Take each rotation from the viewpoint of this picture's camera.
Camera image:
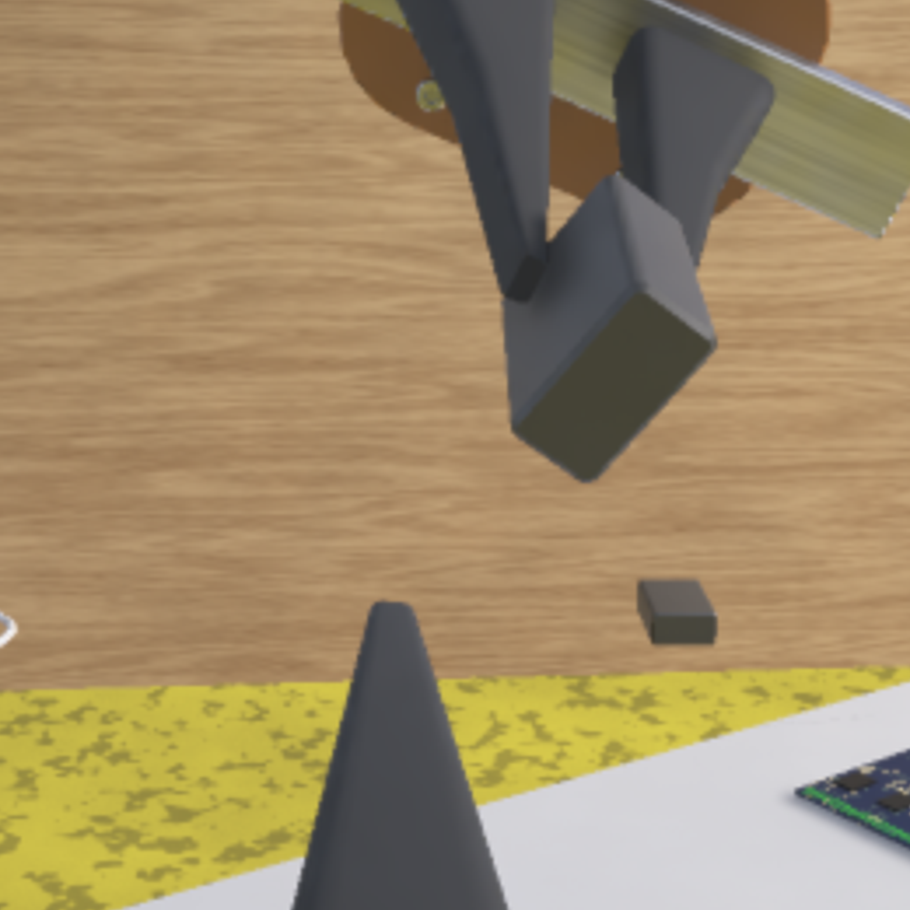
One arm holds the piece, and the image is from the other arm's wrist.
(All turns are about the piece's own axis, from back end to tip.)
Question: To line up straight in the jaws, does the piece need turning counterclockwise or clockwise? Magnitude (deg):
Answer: 14° counterclockwise
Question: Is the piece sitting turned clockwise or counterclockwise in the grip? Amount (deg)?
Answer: 14° clockwise
